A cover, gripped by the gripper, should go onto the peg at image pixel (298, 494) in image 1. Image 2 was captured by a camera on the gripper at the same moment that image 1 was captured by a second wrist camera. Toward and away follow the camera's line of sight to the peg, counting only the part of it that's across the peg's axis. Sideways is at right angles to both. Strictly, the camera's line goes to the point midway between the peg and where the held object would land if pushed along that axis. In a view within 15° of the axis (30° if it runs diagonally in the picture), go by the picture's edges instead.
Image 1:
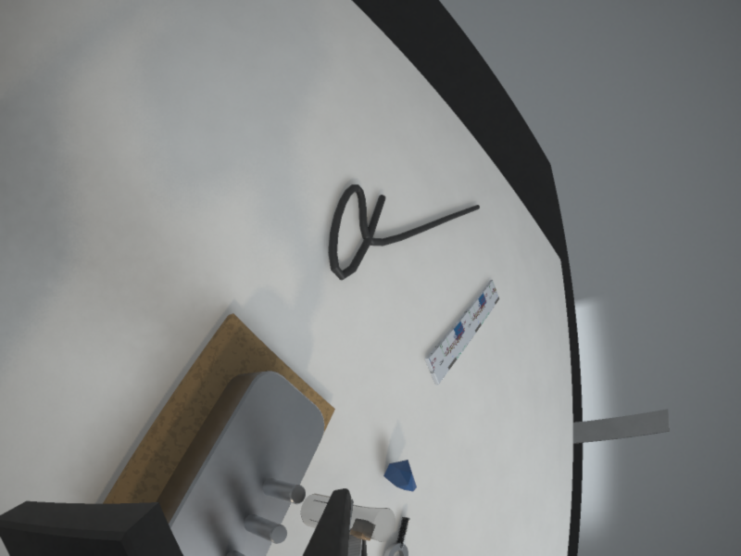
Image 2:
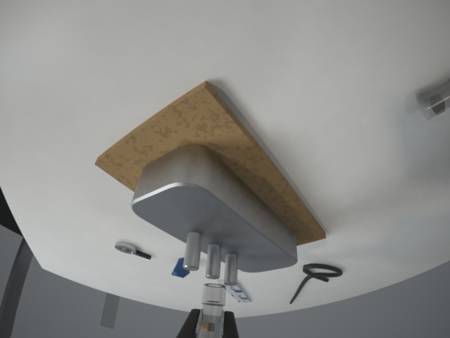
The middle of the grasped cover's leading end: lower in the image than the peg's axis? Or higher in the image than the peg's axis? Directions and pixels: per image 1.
Lower
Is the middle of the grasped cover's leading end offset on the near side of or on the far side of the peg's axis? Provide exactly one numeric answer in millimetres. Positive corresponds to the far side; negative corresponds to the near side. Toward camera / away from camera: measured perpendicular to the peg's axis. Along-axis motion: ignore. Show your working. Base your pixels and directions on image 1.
Image 1: leading end at x=313, y=510, peg at x=298, y=494
Image 2: leading end at x=214, y=285, peg at x=230, y=284
Let g be the gap along the axis, d the offset away from image 1's camera, and s the offset downward in image 1
s ≈ 4.4 mm
In image 1 it looks 6.9 mm out along the axis: 0.64 g + 0.77 d - 0.02 s = 6.9
In image 2 it looks 1.2 mm out along the axis: 0.97 g + 0.17 d - 0.15 s = 1.2
Solving: g = 0.4 mm, d = 8.8 mm
Answer: 8.8
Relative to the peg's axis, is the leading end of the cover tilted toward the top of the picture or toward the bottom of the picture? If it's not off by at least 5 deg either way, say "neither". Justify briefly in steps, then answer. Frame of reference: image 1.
Leading end at x=313, y=510
30 mm back along its center line: x=376, y=523
If it were straight, that would be at x=373, y=524
The difference has a component of 1.4 px toward the top of the picture
At about 2.88 px/mm, that's 1.4 / 2.88 = 0.5 mm
Its rear end leans asin(0.5 / 30) = 1° that way, so its leading end points toward the bottom of the picture
Answer: neither
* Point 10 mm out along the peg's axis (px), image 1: x=316, y=499
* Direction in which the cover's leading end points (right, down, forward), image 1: [-0.77, 0.23, 0.59]
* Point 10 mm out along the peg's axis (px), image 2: x=229, y=301
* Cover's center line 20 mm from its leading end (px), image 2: x=211, y=318
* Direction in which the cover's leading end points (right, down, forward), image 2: [0.07, -0.79, 0.61]
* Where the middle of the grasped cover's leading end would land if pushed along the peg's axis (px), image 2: x=214, y=284
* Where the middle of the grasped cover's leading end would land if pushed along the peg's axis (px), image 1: x=312, y=510
